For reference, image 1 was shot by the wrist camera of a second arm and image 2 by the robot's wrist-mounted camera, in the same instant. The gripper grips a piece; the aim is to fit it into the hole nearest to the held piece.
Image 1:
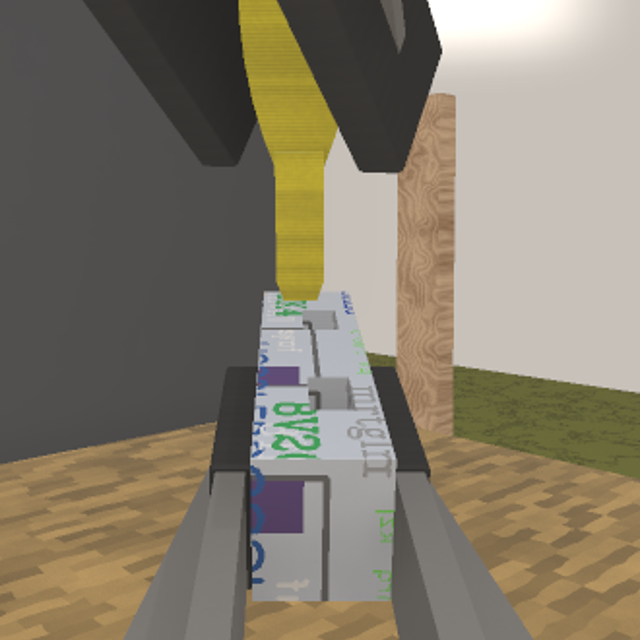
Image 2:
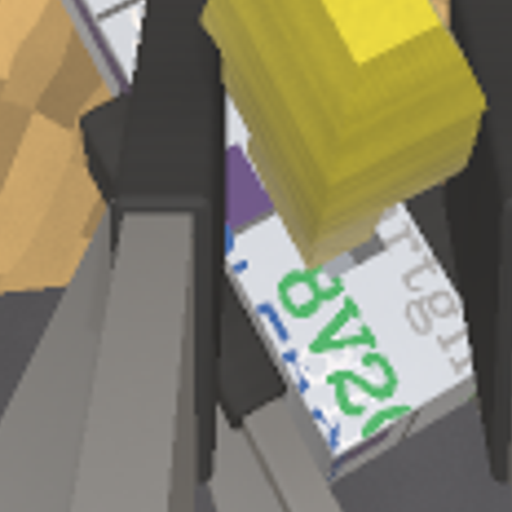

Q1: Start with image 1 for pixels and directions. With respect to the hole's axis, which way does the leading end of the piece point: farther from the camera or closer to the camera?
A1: Farther
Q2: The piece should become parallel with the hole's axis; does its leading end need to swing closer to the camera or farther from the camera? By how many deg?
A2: Closer, 3.7°
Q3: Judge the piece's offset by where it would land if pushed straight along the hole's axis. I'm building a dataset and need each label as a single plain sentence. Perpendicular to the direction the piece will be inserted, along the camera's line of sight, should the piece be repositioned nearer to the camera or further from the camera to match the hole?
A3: It should be repositioned further from the camera.
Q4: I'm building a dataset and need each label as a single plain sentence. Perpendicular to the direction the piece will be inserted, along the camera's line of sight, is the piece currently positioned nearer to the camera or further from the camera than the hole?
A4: It is positioned nearer to the camera.
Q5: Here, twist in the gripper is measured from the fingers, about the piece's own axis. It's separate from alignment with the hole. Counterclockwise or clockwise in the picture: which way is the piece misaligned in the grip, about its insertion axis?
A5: counterclockwise
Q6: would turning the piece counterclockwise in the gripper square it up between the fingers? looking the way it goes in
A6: no
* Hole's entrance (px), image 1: (330, 392)
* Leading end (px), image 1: (300, 289)
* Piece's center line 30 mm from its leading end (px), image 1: (299, 85)
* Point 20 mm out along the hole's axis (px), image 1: (332, 271)
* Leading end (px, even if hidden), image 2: (305, 203)
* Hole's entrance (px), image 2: (327, 211)
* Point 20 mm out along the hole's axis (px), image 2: (339, 155)
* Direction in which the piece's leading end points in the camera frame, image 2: [-0.05, 0.43, 0.90]
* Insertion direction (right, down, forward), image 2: [-0.03, 0.48, 0.87]
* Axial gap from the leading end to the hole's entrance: 18 mm
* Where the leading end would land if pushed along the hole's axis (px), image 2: (297, 249)
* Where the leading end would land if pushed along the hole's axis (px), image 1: (299, 397)
